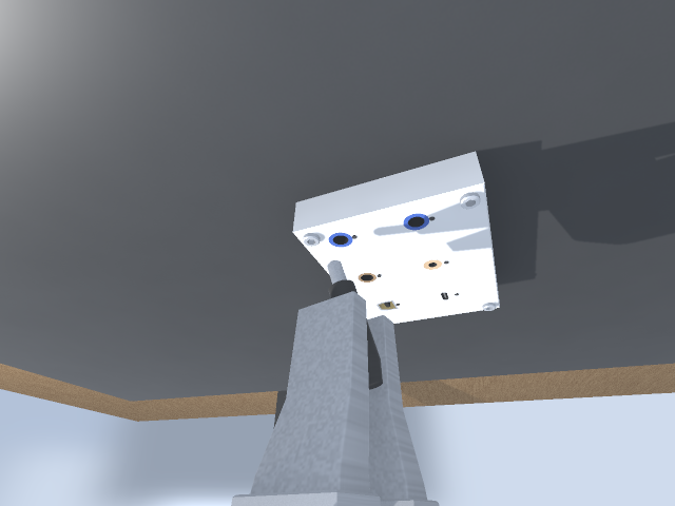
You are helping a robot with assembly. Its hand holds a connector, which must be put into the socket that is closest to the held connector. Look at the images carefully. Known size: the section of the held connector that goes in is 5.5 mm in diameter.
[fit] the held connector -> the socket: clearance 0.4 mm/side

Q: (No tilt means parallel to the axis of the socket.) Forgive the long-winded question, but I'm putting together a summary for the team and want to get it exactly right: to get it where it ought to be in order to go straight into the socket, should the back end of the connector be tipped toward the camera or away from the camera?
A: Away
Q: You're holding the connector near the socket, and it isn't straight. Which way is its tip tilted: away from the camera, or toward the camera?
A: away
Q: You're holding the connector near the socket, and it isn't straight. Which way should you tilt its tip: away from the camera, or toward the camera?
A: toward
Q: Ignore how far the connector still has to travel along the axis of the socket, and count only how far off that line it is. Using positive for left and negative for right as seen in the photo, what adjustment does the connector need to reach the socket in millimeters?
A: -2.5 mm
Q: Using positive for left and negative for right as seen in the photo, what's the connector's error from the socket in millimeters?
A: +2.5 mm
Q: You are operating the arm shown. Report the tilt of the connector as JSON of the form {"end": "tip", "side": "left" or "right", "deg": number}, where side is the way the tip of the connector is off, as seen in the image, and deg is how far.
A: {"end": "tip", "side": "left", "deg": 16.2}
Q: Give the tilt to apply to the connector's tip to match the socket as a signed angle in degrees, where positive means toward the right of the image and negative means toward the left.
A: +16.2°
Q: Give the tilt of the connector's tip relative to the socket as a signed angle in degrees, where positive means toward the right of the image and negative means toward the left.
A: -16.2°
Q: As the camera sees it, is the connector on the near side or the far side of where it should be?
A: the near side
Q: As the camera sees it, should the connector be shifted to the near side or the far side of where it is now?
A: the far side
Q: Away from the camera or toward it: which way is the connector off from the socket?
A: toward
